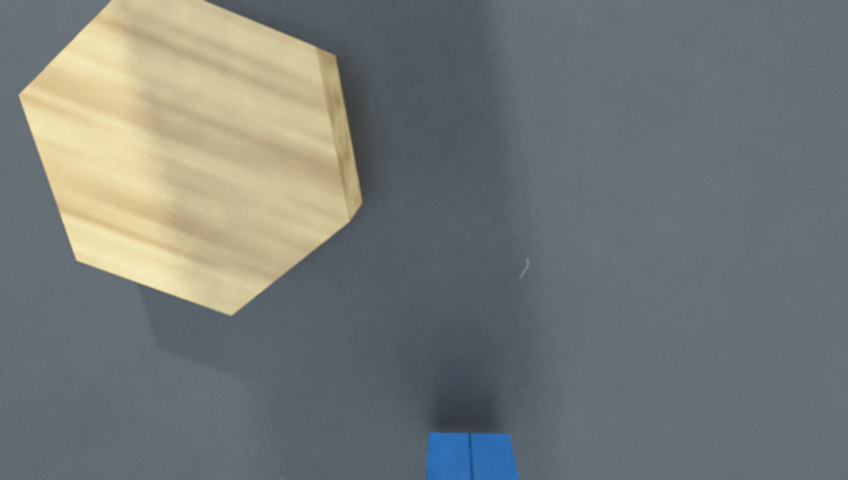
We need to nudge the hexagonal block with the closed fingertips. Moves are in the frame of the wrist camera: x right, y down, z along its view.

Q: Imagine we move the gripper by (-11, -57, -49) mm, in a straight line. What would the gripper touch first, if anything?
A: Nothing

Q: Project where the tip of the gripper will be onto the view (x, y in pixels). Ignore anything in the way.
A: (424, 202)

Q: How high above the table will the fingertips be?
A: 38 mm
